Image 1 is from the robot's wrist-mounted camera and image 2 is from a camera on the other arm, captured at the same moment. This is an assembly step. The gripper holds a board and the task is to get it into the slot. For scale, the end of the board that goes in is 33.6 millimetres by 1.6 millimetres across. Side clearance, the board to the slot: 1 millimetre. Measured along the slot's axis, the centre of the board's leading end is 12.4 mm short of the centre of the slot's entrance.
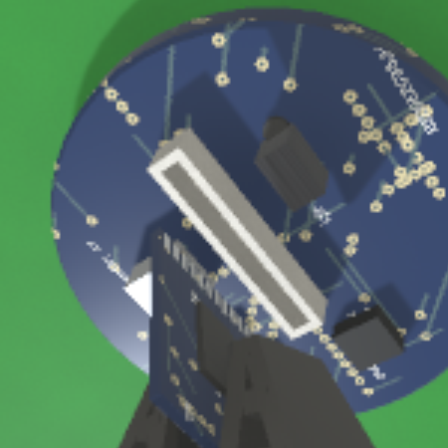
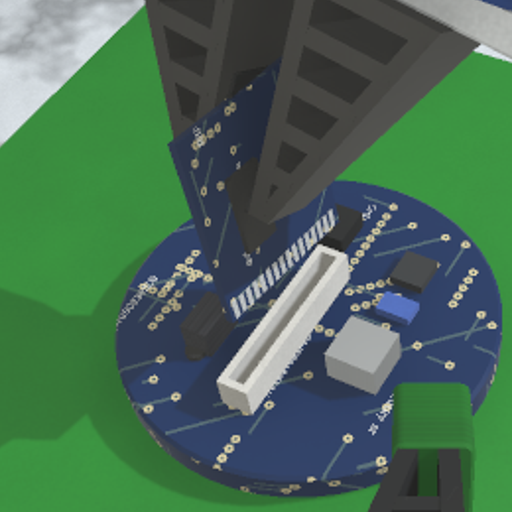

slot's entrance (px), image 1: [239, 251]
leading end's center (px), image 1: [224, 305]
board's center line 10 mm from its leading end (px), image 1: [228, 346]
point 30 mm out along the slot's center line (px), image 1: [201, 371]
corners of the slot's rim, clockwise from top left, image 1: [160, 172], [177, 160], [310, 321], [293, 330]
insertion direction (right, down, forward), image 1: [0.17, -0.67, 0.72]
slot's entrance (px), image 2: [284, 315]
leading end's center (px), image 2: [285, 270]
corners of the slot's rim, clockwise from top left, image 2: [321, 251], [336, 257], [243, 384], [227, 378]
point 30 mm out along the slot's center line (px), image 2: [261, 202]
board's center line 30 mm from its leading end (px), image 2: [245, 122]
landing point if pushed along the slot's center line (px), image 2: [293, 313]
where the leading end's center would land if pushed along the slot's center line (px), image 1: [238, 261]
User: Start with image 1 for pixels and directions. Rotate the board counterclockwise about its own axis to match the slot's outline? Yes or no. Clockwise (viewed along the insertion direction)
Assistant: yes
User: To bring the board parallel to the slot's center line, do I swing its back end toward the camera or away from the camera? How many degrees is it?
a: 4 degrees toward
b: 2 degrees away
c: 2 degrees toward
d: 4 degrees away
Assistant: d
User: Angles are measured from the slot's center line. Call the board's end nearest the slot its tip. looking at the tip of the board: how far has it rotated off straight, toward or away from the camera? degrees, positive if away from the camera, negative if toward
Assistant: +4°
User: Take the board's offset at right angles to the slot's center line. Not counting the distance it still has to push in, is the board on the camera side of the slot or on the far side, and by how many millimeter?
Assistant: On the far side, 1.9 mm.
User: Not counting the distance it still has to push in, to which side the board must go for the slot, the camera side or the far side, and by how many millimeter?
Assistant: To the camera side, 1.9 mm.
